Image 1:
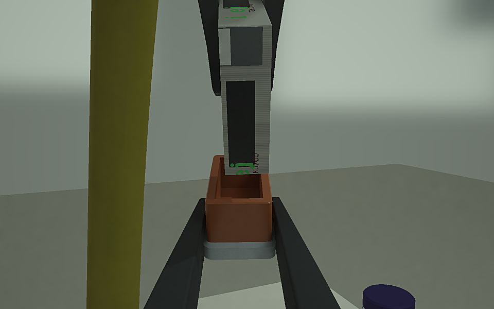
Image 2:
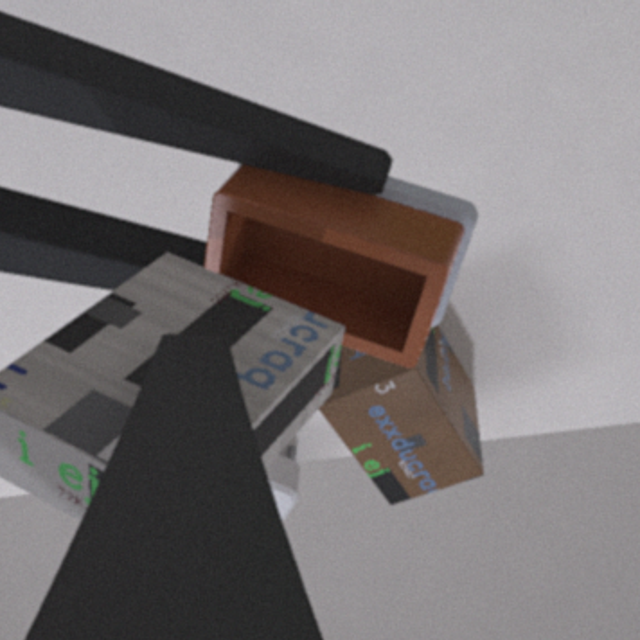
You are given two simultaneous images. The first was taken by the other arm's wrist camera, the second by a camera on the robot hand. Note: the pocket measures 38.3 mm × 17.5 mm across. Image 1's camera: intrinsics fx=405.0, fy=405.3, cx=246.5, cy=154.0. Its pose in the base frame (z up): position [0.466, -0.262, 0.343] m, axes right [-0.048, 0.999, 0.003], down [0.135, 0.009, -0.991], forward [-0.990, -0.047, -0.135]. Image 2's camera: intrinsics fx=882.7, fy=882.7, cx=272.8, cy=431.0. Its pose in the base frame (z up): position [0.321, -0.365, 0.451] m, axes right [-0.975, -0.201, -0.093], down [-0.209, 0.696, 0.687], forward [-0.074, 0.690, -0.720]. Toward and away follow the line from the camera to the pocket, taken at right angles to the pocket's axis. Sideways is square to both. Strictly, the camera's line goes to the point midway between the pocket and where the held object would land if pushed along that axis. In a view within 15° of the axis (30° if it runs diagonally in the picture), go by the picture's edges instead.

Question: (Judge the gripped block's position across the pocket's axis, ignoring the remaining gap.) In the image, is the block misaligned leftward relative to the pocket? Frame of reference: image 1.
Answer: No
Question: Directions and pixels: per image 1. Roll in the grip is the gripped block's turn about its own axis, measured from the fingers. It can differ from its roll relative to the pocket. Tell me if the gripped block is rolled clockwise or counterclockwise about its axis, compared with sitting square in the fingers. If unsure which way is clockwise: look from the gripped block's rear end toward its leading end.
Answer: Counterclockwise
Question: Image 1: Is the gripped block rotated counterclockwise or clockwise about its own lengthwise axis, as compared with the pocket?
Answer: Counterclockwise
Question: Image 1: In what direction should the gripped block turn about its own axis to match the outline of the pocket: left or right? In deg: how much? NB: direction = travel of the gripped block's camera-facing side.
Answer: Left, 3°
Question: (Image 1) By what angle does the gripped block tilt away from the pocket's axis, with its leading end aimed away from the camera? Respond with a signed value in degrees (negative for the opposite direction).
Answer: 10
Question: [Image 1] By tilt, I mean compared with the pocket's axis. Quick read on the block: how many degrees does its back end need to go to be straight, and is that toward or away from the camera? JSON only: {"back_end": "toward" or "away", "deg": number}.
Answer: {"back_end": "away", "deg": 10}
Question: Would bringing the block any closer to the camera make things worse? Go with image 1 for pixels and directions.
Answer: Yes
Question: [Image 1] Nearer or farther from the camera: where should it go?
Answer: farther
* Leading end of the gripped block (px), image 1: (244, 147)
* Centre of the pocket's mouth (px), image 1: (239, 175)
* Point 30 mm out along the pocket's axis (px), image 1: (238, 102)
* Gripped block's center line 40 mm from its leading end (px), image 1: (242, 39)
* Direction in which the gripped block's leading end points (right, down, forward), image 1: [0.01, 0.84, 0.53]
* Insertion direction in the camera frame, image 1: [0.01, 0.93, 0.38]
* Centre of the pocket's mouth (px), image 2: (316, 283)
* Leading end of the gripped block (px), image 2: (249, 322)
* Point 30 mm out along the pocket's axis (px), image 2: (261, 374)
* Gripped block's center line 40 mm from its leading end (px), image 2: (109, 448)
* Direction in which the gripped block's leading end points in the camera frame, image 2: [0.49, -0.54, 0.68]
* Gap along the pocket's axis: 15.0 mm
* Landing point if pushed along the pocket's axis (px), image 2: (277, 280)
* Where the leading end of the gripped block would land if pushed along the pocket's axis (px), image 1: (244, 183)
